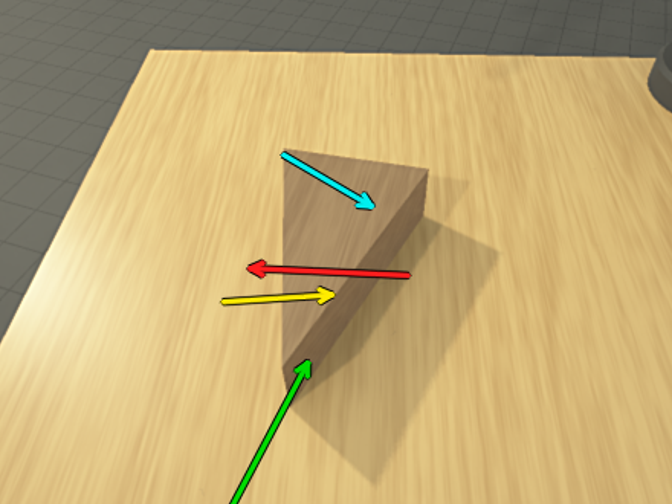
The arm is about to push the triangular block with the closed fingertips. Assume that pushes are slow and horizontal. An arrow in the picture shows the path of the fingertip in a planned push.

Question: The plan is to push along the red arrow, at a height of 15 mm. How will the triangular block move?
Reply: It slides, and turns clockwise by about 50° (seen from above).
